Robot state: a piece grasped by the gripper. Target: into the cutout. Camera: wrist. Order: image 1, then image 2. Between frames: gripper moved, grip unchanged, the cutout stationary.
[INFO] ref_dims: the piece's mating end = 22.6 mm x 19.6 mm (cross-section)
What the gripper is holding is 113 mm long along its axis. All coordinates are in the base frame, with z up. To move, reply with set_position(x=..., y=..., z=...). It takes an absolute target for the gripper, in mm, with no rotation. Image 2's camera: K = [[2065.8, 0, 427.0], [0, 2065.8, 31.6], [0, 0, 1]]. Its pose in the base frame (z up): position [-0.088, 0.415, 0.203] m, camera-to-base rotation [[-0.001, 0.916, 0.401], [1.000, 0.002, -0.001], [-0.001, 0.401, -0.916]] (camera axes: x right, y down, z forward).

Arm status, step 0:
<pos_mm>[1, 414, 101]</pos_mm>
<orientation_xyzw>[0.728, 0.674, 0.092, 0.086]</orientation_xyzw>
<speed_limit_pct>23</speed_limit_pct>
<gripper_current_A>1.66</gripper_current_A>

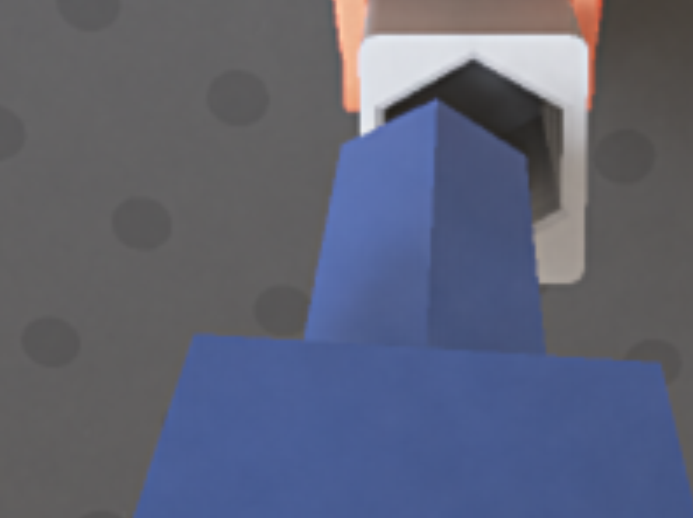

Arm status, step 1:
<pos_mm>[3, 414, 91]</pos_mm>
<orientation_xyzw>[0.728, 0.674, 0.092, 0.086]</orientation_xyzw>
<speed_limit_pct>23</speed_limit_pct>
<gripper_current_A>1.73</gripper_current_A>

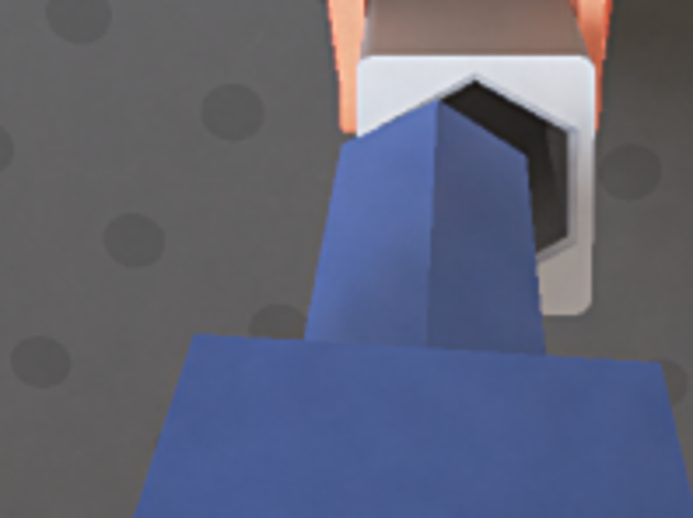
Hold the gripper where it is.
set_position(x=3, y=414, z=91)
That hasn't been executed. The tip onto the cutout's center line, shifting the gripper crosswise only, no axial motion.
set_position(x=2, y=419, z=91)
